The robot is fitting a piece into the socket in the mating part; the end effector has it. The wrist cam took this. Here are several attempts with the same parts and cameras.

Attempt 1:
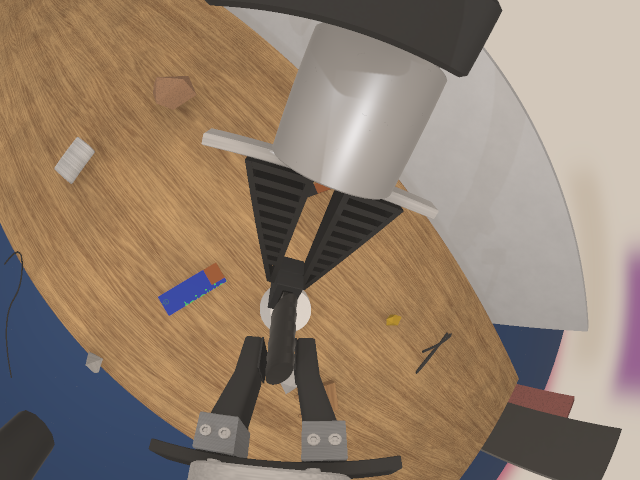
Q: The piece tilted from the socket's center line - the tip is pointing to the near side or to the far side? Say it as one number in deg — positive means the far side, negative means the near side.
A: 0

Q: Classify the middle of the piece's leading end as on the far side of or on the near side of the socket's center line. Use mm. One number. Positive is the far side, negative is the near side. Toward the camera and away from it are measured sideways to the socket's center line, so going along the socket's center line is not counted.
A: -0.3

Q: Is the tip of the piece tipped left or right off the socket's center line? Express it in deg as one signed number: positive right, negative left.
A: 0

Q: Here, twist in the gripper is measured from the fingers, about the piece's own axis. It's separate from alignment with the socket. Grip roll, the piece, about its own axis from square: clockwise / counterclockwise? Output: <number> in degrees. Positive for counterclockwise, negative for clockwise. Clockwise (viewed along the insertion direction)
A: -20

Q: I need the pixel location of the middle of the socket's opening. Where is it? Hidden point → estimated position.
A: [284, 299]

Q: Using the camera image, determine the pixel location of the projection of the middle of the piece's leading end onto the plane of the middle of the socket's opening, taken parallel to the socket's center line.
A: [284, 299]

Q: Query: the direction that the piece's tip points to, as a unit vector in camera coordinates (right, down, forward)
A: [0.00, -0.66, 0.75]

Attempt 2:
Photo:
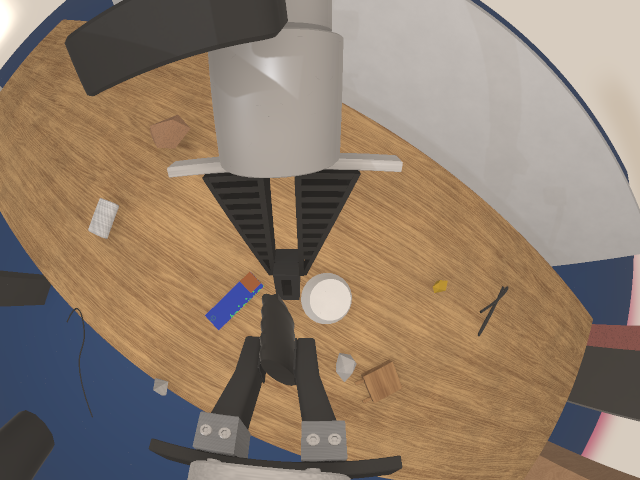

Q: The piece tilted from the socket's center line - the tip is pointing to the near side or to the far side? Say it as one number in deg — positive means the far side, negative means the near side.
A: 5

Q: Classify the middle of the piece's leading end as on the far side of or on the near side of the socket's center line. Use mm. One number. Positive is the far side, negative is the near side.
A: -1.5

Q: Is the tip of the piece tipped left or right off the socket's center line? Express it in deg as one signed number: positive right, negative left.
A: -4

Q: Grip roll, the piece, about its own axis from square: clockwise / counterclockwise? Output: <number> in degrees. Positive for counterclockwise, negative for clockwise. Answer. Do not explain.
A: 18

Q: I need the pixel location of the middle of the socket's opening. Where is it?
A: [286, 288]

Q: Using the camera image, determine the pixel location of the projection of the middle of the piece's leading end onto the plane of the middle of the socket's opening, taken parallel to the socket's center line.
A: [280, 286]

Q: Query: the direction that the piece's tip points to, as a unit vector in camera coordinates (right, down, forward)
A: [-0.09, -0.61, 0.79]

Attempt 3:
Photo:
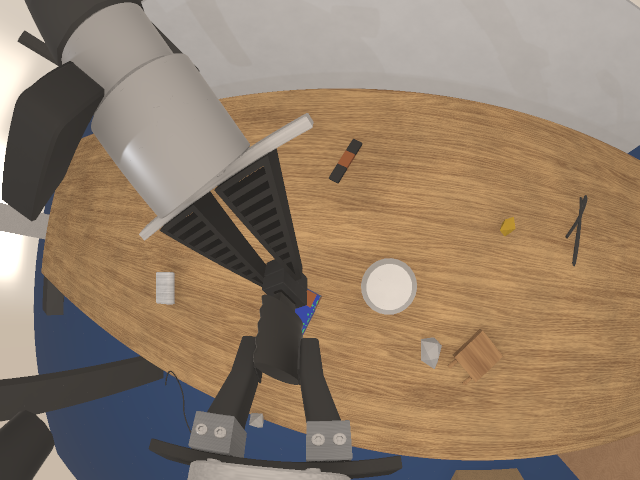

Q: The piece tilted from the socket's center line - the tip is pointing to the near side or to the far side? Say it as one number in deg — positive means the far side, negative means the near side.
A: 0

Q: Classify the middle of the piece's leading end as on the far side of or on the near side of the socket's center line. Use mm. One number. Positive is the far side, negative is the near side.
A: 0.0

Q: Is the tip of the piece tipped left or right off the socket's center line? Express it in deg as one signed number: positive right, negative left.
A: 0

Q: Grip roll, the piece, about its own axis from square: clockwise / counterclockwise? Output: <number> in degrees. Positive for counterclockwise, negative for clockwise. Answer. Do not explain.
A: 30

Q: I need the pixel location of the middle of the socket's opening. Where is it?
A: [284, 298]

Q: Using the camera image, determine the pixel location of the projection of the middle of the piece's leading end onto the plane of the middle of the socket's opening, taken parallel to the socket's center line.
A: [284, 298]

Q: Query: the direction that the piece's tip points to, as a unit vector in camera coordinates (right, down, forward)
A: [0.00, -0.66, 0.75]

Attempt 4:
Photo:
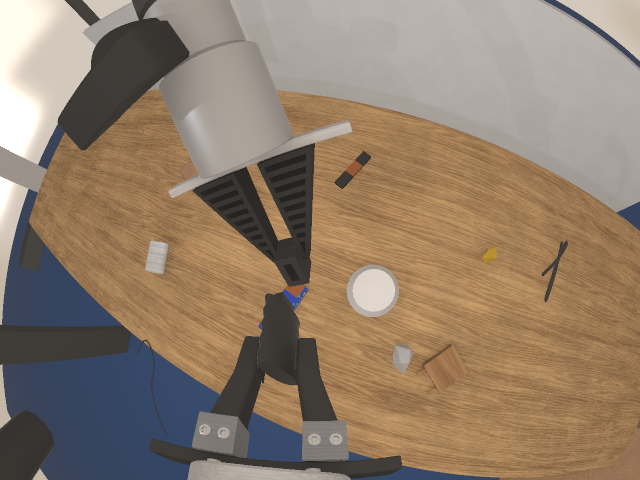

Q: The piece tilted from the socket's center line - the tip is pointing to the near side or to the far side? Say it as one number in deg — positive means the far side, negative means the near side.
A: -1

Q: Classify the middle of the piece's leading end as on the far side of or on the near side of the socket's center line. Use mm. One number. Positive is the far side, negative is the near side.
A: -2.9

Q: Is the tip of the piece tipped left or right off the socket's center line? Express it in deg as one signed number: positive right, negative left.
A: -4

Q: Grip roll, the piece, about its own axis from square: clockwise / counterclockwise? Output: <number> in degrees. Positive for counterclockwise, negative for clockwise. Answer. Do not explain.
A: 22

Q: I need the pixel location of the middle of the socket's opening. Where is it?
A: [291, 273]

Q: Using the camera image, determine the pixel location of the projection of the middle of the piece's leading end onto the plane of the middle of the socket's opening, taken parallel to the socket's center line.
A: [290, 269]

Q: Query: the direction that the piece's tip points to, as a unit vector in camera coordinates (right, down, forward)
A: [0.00, -0.66, 0.75]

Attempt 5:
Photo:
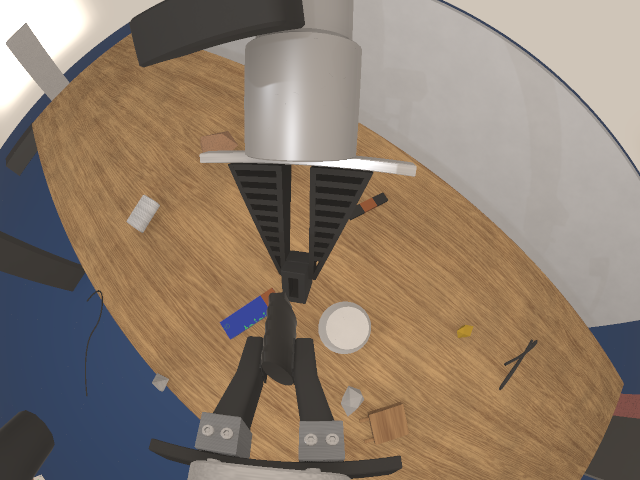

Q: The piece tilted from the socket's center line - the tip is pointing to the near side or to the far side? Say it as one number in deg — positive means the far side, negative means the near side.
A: -5

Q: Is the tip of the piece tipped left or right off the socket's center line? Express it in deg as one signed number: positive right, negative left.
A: -14

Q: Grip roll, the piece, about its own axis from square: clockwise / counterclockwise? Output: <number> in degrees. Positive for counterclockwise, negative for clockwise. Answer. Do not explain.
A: 13

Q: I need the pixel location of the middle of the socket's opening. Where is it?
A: [293, 288]

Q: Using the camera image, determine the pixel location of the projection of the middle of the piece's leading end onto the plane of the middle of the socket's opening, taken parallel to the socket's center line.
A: [289, 287]

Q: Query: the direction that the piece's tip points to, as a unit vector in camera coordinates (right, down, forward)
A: [0.00, -0.66, 0.75]
